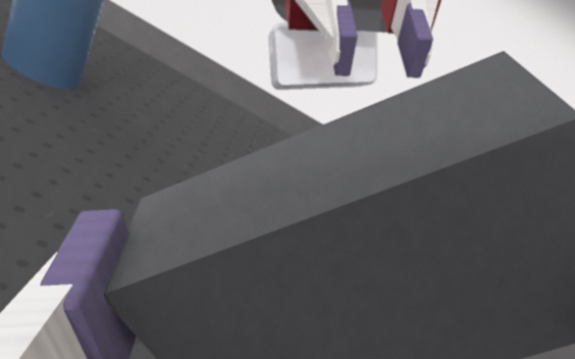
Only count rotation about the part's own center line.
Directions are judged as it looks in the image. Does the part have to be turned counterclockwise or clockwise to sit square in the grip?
Clockwise

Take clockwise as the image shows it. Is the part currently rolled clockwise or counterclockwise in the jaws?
Counterclockwise

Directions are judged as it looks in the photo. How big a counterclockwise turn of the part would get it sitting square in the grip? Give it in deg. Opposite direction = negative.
-20

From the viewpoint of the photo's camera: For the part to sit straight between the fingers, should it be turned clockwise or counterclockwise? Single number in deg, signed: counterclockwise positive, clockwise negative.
-20

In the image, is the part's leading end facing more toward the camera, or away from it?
Away
